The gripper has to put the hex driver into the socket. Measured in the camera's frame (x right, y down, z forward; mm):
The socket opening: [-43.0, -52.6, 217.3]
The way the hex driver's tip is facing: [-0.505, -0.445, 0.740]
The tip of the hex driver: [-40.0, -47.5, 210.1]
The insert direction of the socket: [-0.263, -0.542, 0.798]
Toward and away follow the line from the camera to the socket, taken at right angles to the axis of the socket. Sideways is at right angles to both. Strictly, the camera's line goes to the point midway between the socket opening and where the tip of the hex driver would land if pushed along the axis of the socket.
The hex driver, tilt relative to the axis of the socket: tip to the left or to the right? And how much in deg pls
15° left
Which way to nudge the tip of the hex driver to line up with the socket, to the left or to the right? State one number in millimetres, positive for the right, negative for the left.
-0.5
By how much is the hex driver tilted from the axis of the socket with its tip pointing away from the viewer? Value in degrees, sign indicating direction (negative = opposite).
0
